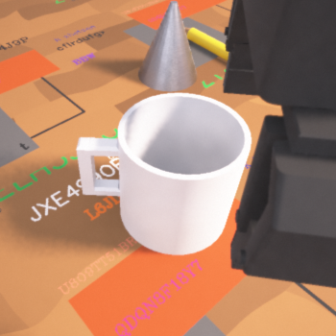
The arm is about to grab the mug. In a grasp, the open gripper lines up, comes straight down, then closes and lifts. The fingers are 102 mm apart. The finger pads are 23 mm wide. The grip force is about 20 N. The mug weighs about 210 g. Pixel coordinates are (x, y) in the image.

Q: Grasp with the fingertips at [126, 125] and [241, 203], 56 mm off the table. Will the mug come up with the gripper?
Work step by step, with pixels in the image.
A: Way in: clear.
The fingers overlap it by 24 mm from their tips.
Width at the pads: 82 mm
Once gripped, the pads press on it head-on.
Weight: about 210 g
Center of mass: [168, 180], 5 mm horizontally from the middle of where it's gripped
The pads can hold that.
Answer: Yes.
